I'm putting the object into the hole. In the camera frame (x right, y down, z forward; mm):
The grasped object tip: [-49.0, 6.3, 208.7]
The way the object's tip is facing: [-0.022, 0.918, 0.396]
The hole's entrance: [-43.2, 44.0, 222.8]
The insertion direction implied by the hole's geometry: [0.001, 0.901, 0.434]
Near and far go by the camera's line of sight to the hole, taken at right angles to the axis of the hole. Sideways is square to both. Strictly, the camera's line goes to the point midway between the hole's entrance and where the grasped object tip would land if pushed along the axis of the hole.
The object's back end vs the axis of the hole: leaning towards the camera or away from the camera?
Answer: away
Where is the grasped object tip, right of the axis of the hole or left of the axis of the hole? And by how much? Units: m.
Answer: left, 0.005 m
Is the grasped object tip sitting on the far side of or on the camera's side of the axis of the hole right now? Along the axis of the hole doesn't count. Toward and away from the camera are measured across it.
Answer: far side
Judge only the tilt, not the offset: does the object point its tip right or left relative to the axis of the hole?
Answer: left
